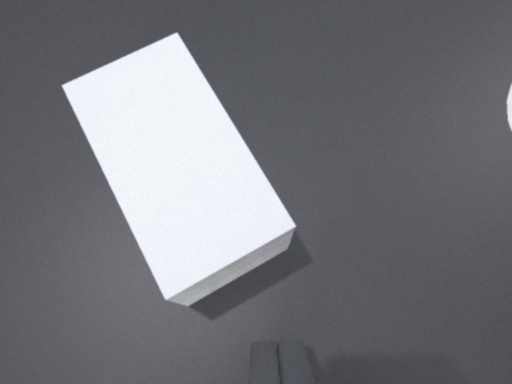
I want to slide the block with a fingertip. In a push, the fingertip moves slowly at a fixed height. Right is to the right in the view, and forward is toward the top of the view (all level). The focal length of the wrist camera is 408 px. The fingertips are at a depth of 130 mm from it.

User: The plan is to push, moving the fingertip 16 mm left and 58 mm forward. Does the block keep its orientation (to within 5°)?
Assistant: No

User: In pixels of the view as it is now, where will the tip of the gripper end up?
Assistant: [231, 196]

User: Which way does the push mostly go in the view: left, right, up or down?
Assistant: up

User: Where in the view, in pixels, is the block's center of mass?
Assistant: [182, 173]

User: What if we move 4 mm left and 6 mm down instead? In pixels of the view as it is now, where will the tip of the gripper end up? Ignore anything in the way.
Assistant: [265, 366]
